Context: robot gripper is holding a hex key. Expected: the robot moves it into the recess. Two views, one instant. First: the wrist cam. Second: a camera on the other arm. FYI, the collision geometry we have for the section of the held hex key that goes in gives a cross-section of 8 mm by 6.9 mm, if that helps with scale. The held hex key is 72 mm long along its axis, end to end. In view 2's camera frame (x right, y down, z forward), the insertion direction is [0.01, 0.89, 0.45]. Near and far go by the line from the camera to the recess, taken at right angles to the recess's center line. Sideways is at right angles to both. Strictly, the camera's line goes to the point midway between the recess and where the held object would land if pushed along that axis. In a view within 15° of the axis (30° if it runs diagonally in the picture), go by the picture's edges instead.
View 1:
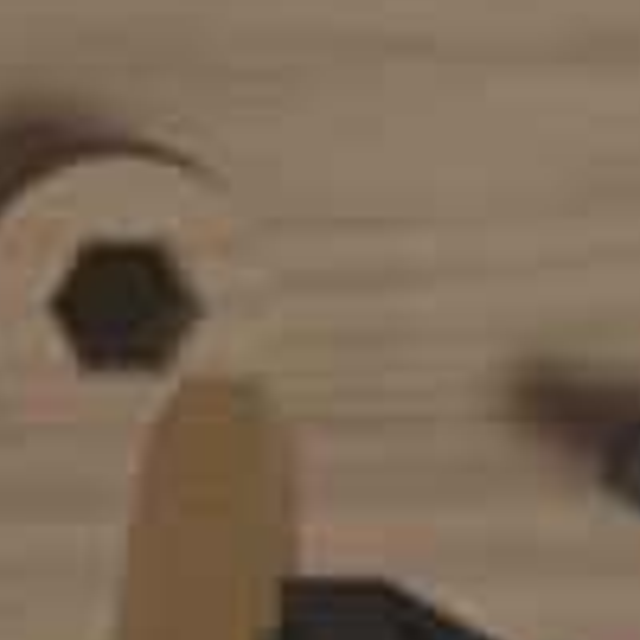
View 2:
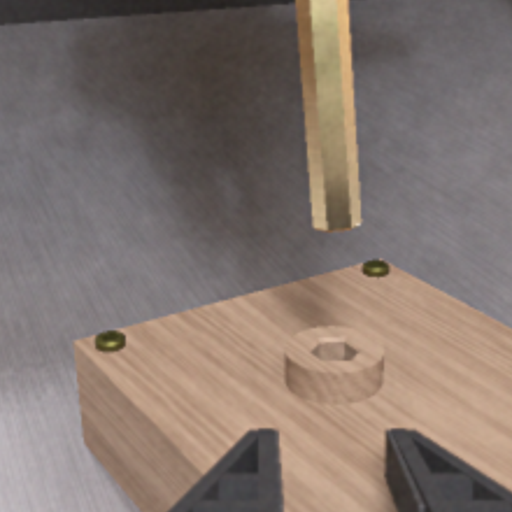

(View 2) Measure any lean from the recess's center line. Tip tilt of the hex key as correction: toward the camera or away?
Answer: As correction, the tip should be tilted 9° away from the camera.

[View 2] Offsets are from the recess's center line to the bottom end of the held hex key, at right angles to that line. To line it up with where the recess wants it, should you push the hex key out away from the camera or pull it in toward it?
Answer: Push out

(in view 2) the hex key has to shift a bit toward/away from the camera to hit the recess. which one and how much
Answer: away, 2.7 mm

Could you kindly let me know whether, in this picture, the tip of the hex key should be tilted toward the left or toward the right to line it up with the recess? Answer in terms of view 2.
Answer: The tip should be tilted toward the left.
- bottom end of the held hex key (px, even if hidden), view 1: (223,439)
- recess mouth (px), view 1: (121,306)
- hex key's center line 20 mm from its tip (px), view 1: (214,542)
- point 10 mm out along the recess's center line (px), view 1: (145,346)
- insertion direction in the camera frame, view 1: [0.00, -0.19, 0.98]
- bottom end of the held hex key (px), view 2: (337,227)
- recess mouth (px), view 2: (334,348)
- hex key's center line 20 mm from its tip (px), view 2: (328,104)
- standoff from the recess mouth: 24.0 mm
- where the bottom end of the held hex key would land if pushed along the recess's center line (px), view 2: (334,355)
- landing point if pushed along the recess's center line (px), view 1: (157,333)
